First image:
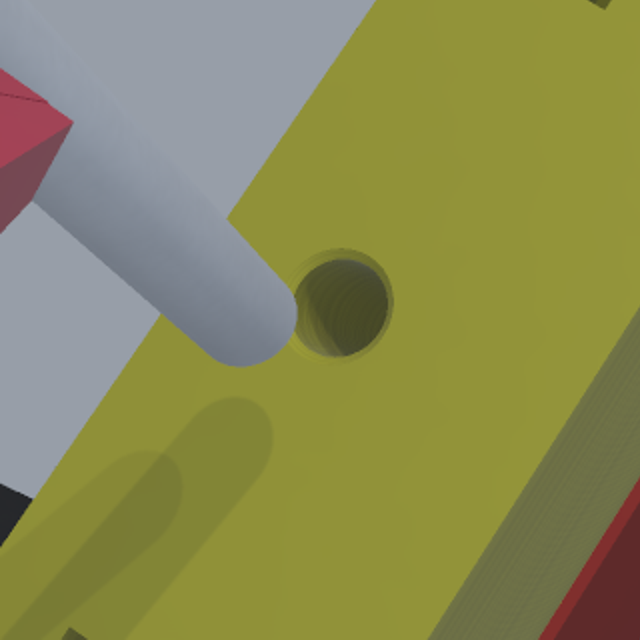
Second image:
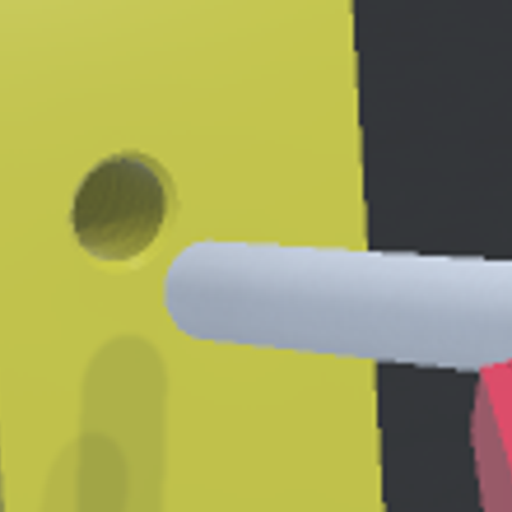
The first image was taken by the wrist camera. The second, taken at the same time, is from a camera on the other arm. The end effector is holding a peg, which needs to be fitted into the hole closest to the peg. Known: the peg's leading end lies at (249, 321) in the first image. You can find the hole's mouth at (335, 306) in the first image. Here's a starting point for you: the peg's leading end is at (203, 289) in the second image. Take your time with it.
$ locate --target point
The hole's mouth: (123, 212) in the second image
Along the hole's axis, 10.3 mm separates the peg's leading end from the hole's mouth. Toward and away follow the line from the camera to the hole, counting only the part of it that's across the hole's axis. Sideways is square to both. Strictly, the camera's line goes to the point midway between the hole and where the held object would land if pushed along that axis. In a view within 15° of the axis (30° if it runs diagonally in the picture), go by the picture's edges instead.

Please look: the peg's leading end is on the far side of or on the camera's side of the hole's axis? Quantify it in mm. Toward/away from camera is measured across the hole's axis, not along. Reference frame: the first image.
Far side, 0.6 mm
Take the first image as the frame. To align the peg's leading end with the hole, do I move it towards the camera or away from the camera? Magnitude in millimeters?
Towards, 0.6 mm
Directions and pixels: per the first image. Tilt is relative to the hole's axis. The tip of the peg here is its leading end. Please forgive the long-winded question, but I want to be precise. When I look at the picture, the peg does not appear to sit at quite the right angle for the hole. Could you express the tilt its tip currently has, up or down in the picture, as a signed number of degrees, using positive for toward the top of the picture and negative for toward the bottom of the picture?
-10°
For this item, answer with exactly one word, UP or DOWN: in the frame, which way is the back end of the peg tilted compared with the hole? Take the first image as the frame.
UP
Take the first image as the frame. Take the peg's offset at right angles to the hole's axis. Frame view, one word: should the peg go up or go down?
up
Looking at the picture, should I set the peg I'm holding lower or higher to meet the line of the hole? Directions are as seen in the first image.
higher
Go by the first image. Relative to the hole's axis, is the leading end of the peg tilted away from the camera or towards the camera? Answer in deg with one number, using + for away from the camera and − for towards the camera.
+3
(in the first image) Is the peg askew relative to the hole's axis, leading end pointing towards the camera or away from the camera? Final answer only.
Away
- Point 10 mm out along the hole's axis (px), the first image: (277, 284)
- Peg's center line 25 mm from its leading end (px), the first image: (109, 184)
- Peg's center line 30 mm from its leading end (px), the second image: (452, 312)
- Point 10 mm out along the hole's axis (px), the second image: (198, 245)
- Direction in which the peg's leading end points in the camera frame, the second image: [-0.50, 0.00, 0.87]
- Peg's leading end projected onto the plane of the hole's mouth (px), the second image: (126, 254)
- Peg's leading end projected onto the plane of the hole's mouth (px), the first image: (312, 342)
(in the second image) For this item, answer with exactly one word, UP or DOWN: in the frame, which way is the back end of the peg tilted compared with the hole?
UP
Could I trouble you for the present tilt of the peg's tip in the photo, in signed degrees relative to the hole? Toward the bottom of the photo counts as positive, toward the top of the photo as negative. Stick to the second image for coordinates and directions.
+9°
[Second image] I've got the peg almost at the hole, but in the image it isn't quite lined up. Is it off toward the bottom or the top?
bottom
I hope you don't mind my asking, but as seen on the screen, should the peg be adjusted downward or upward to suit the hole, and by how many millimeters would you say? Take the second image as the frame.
Upward, 2.4 mm
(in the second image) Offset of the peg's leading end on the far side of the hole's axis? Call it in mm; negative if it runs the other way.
+1.6
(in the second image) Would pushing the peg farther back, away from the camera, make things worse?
Yes
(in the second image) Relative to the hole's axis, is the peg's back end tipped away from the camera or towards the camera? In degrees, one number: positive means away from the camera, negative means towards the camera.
-6
